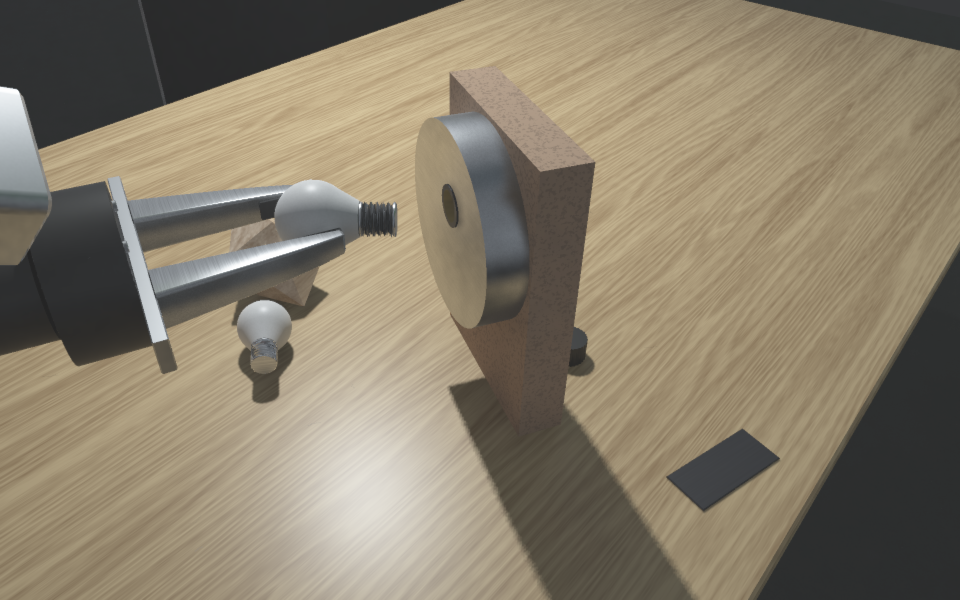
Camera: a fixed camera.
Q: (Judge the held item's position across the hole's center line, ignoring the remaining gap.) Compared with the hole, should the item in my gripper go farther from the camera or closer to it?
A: It should go farther from the camera.
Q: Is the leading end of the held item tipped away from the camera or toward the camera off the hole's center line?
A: Toward
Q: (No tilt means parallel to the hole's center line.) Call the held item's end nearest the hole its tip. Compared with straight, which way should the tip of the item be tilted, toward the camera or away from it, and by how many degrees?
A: Away from the camera, 17°
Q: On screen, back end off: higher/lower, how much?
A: Higher, 11°
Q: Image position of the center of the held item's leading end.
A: [396, 219]
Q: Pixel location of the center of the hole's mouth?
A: [449, 206]
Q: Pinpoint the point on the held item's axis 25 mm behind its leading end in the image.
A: [342, 219]
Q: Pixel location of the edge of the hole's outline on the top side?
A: [445, 189]
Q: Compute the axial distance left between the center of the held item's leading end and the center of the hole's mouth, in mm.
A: 41.5
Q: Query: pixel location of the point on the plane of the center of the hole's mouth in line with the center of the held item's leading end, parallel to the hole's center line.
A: [478, 204]
